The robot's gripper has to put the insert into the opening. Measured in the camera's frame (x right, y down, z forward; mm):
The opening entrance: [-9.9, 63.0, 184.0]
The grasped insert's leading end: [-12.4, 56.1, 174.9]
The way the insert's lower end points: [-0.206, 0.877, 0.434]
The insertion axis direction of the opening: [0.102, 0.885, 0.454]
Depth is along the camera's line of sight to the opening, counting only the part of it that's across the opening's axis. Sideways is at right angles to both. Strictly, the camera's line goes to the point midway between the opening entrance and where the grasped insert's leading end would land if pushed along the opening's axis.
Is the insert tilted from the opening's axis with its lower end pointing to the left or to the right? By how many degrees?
18° left
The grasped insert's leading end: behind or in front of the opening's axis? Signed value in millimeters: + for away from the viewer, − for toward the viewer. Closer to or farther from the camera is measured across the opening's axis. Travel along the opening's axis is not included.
-4.6
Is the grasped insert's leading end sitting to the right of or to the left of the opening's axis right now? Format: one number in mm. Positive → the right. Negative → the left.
-2.3
